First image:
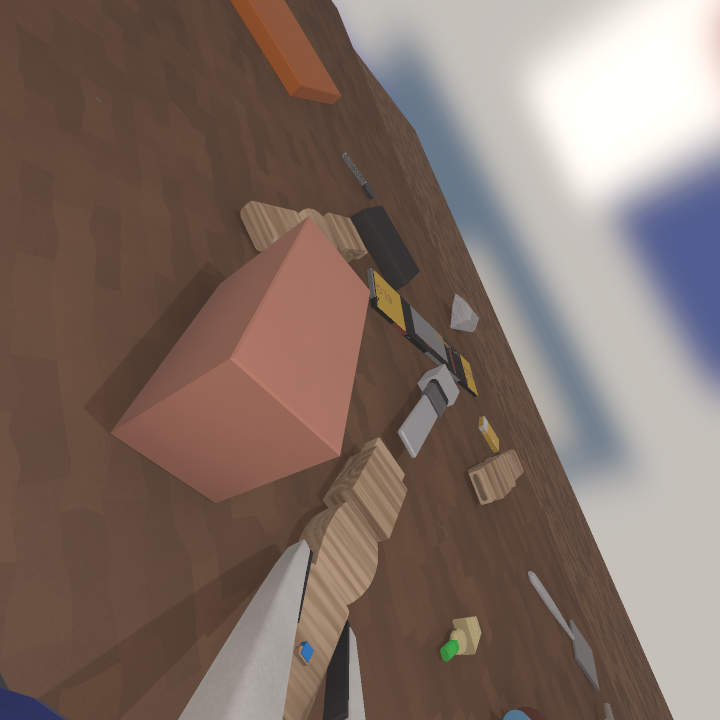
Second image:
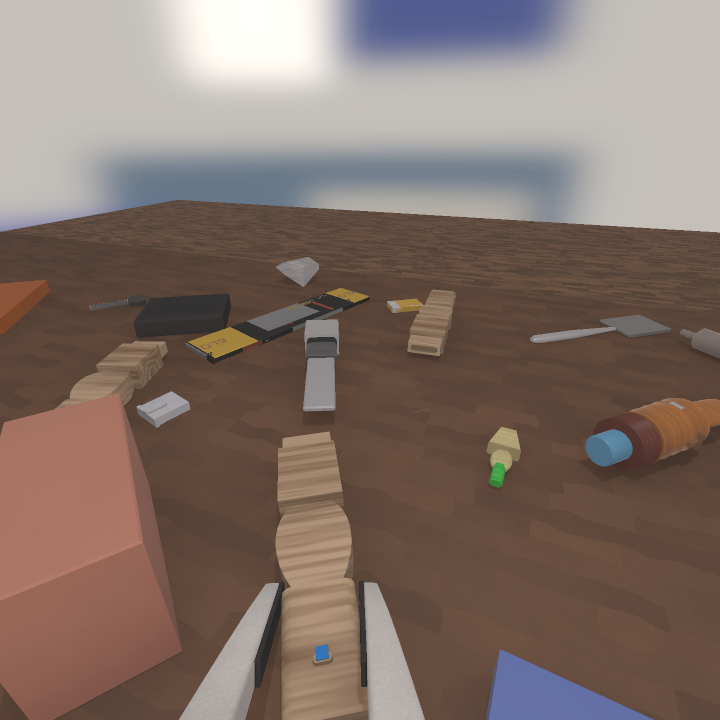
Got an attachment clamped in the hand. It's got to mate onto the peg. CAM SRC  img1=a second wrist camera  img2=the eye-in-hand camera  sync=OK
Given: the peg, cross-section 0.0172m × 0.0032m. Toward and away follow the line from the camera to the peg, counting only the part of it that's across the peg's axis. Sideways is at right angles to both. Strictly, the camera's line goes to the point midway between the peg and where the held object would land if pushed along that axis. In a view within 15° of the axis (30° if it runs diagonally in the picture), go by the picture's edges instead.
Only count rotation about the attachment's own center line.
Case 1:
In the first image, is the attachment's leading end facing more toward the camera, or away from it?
away
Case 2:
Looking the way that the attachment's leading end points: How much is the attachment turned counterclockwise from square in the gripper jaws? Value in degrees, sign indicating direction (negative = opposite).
3
